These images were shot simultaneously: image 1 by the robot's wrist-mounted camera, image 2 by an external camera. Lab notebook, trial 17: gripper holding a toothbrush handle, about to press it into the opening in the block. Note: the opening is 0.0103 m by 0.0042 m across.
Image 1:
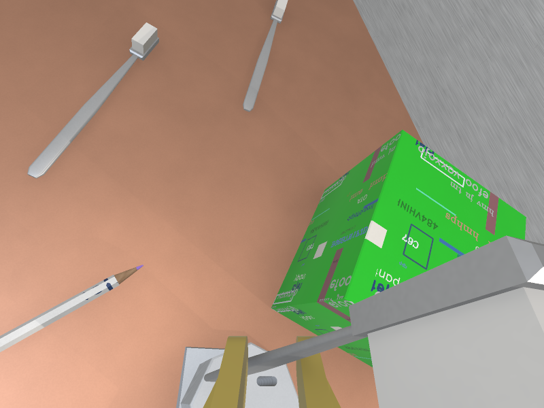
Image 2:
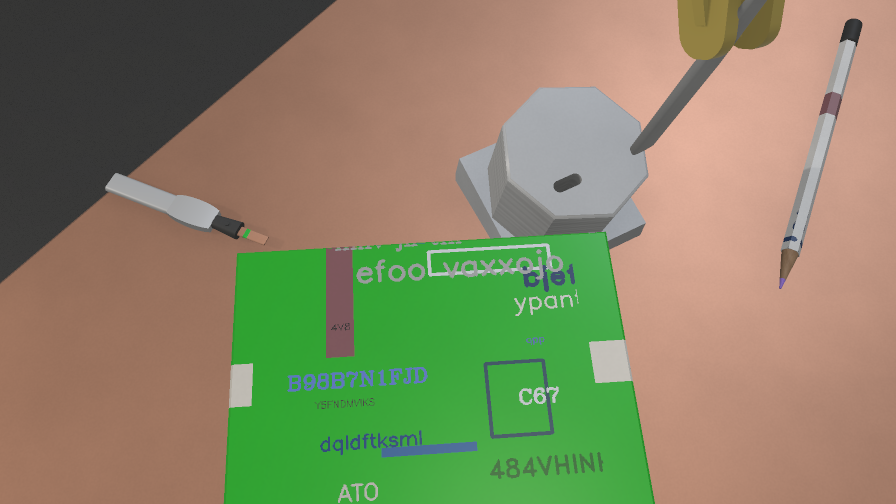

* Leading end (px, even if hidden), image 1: (212, 378)
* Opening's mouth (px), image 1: (267, 381)
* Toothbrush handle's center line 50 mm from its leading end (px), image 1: (246, 367)
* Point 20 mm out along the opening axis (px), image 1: (282, 379)
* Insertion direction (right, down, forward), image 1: [-0.35, 0.49, 0.80]
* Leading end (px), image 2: (638, 150)
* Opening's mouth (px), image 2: (567, 182)
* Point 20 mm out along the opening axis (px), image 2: (582, 157)
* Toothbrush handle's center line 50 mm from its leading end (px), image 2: (695, 78)
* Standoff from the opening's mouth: 2.7 mm
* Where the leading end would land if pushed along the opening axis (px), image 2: (635, 153)
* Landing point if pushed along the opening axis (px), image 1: (211, 378)

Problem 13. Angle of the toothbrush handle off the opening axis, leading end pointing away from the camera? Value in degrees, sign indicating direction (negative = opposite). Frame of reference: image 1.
-1.2

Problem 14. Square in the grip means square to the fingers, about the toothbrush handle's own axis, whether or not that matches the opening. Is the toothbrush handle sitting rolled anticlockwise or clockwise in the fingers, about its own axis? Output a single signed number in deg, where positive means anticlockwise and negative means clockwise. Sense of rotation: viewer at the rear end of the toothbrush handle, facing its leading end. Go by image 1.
0.2

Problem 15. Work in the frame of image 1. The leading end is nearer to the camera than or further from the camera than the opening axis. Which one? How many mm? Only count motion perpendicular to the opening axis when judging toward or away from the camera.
Nearer, 25.9 mm

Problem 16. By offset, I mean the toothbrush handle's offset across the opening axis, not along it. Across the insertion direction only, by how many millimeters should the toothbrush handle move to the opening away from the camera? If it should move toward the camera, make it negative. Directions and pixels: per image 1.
+25.9 mm

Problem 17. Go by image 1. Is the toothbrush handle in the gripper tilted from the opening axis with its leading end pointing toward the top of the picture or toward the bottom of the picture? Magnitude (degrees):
Down, 0.9°

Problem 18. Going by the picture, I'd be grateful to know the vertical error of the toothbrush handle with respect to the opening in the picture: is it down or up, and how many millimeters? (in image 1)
Up, 4.6 mm

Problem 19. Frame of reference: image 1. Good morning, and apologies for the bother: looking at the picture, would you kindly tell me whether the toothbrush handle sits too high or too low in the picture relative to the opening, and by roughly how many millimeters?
Too high, by 4.6 mm

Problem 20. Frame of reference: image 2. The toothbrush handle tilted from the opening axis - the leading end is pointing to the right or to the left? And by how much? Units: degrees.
Right, 0.5°

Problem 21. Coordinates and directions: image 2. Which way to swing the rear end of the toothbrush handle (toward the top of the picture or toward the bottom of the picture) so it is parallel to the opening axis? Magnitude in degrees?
Up, 1.4°
